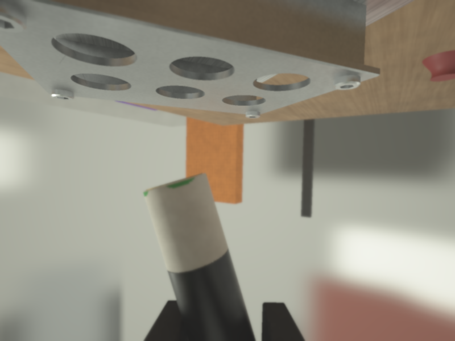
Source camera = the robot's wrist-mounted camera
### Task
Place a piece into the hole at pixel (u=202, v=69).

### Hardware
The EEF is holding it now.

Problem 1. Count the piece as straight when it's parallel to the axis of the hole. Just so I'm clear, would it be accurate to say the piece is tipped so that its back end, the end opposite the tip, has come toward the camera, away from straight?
Yes

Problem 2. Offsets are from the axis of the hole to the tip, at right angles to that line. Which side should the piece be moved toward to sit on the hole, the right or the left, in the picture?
right

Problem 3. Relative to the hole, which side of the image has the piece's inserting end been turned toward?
Left

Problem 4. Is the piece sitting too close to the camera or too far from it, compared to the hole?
Too close

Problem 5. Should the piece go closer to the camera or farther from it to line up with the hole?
Farther
